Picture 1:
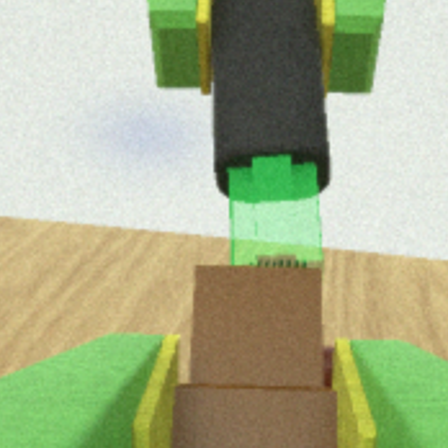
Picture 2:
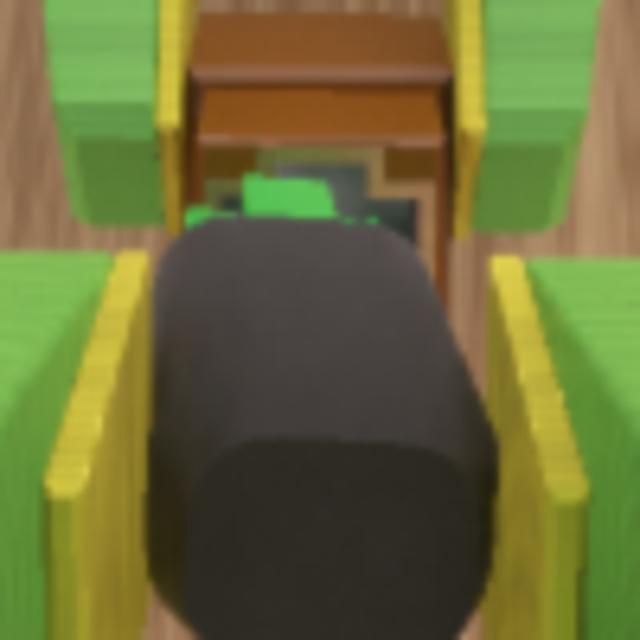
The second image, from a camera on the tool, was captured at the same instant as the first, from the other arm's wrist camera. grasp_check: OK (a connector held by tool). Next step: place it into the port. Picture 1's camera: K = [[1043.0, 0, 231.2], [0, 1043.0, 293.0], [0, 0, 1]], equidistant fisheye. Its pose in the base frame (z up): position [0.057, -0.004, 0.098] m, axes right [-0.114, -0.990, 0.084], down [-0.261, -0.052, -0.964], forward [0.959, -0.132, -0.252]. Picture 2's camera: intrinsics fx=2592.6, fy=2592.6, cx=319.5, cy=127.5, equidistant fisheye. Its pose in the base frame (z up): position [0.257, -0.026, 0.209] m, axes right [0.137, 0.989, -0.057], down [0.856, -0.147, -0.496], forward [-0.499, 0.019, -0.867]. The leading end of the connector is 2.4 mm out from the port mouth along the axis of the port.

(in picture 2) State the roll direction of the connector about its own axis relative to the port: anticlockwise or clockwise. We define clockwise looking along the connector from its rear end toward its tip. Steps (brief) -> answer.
Across its tip, its midline runs from (183, 259) to (371, 271)
Matched to the port, that would run from (183, 265) to (372, 265)
So it's rolled about 4° clockwise
So: clockwise
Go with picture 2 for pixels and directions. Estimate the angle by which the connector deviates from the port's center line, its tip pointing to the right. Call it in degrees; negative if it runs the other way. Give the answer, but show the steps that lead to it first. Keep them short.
Tip at (278, 265)
50 mm back along its center line: (330, 550)
If it were straight, that would be at (262, 554)
The difference has a component of 68.3 px to the right
At about 23.36 px/mm, that's 68.3 / 23.36 = 2.9 mm
Its rear end leans asin(2.9 / 50) = 3° that way, so its tip points to the left
So: -3
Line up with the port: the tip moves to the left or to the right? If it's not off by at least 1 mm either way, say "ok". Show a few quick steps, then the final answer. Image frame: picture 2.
Tip at (278, 265), port at (319, 254)
Gap along the axis ≈ 2.4 mm
Pushed straight in, it lands at (278, 256)
Its miss has a component of 40.9 px to the left
Scale that way ≈ 16.06 px/mm
Offset = 40.9 / 16.06 = 2.5 mm
So: right
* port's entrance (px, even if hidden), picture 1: (258, 291)
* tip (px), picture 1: (278, 276)
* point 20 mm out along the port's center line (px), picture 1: (261, 160)
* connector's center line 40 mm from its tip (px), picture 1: (265, 37)
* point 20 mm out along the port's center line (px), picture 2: (320, 343)
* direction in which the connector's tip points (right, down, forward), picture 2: [-0.06, -0.19, 0.98]
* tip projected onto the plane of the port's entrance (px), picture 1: (277, 292)
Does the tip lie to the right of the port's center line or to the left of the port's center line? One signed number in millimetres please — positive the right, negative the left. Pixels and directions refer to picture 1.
2.5
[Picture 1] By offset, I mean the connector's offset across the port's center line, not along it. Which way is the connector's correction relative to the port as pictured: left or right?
Left
